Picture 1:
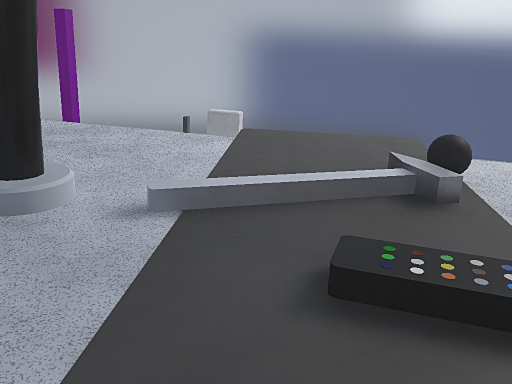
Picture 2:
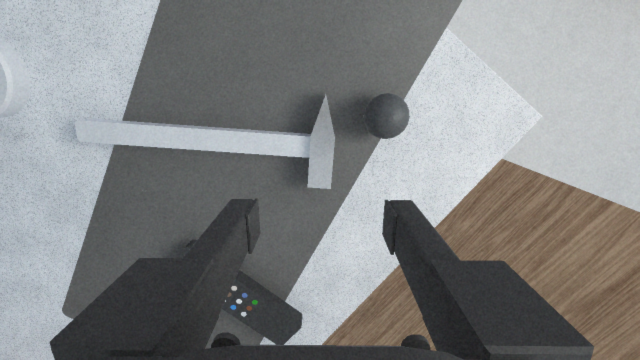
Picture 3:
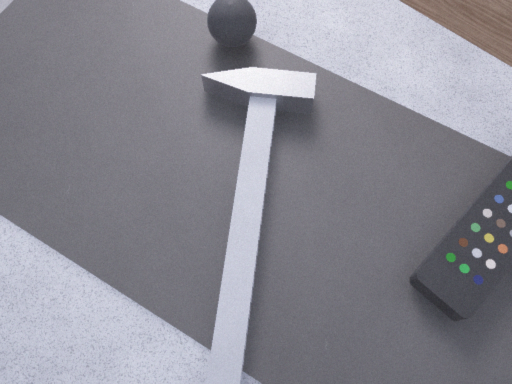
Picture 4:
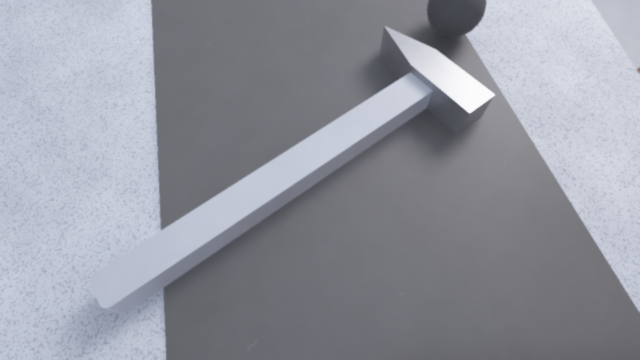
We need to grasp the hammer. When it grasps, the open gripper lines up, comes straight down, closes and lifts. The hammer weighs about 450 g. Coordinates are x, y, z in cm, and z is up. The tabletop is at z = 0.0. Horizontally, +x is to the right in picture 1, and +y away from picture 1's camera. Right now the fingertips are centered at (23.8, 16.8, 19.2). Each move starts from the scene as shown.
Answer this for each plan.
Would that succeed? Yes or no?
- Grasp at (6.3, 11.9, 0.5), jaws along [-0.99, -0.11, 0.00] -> No
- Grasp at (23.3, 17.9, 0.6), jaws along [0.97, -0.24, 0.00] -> Yes
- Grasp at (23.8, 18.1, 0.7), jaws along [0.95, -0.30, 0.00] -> Yes
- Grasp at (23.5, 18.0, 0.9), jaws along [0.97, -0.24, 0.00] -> Yes
